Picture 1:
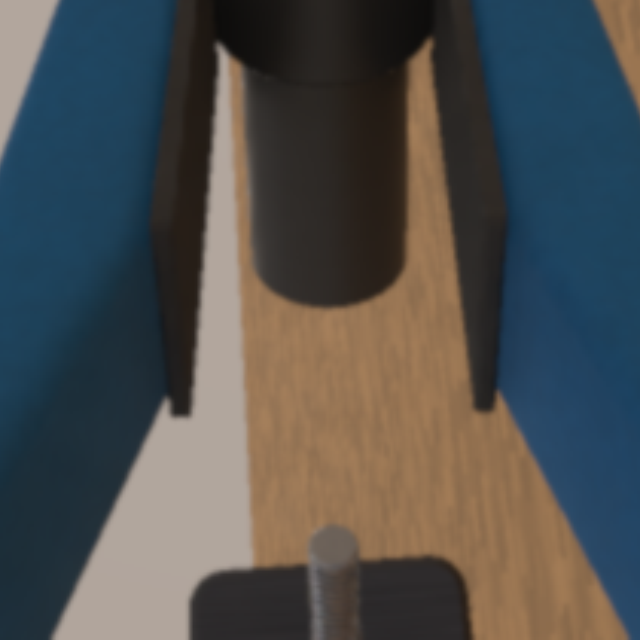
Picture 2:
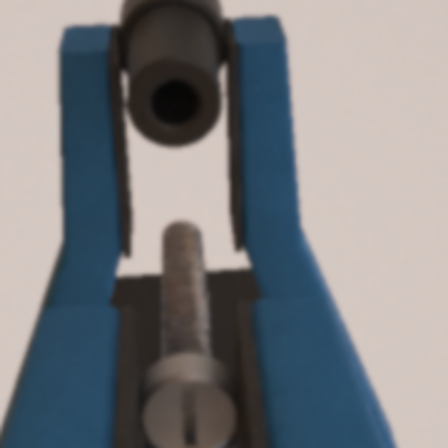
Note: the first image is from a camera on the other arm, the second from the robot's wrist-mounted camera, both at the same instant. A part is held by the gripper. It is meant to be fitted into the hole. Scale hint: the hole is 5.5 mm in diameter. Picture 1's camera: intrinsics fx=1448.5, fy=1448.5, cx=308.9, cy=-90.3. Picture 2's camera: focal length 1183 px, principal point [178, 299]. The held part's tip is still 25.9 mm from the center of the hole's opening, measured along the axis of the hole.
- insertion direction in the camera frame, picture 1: [-0.02, -0.88, -0.48]
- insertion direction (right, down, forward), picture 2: [-0.02, -0.51, 0.86]
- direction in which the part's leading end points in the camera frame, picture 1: [-0.02, -0.88, -0.48]
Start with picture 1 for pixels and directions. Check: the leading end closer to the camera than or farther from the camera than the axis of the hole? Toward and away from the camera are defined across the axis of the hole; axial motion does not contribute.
closer
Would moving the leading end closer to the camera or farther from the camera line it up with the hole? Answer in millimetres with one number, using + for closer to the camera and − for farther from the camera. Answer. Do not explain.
-3
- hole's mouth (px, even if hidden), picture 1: [329, 256]
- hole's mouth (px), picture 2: [174, 104]
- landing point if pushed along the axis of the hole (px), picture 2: [177, 130]
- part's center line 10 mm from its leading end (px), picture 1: [335, 628]
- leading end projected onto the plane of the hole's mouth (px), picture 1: [327, 288]
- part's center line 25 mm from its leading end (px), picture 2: [188, 390]
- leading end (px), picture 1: [333, 544]
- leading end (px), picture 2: [182, 237]
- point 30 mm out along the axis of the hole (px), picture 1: [335, 545]
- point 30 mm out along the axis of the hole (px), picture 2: [179, 227]
